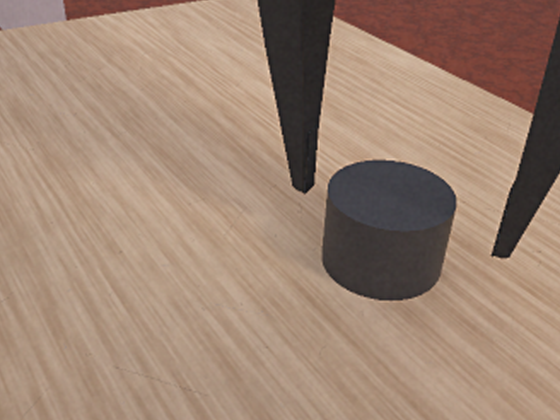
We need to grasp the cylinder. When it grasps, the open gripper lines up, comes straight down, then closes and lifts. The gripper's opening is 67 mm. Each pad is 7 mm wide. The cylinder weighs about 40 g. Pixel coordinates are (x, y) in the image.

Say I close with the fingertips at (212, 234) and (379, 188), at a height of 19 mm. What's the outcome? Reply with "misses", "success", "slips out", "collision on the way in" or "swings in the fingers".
collision on the way in
